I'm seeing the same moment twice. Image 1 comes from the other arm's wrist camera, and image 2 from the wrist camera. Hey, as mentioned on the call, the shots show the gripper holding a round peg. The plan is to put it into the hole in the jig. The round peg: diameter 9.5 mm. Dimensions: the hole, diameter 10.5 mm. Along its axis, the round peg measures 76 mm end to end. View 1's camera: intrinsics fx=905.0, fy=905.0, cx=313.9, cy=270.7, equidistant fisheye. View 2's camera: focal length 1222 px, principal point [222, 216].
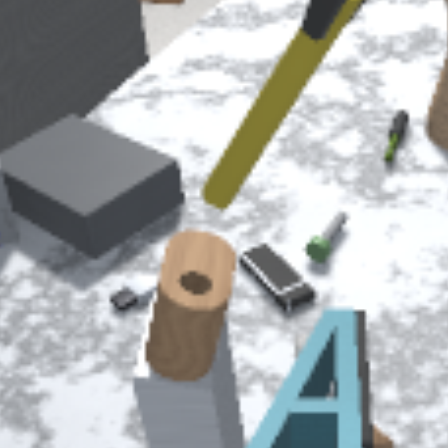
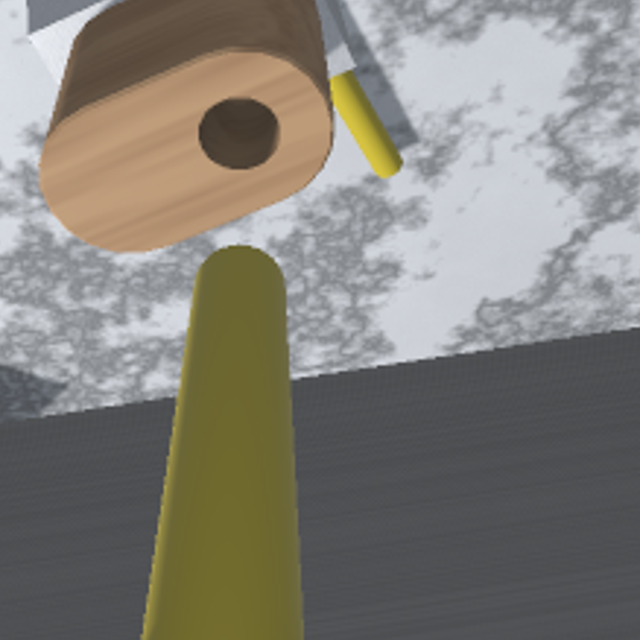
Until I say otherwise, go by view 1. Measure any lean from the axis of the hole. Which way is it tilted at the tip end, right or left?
left
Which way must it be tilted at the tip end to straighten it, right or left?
right
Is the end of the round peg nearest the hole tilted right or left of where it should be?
left
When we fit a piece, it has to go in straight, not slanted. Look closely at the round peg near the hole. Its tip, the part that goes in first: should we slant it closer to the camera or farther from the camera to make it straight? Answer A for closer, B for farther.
A
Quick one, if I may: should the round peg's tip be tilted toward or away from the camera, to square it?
Toward
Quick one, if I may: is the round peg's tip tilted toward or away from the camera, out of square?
Away
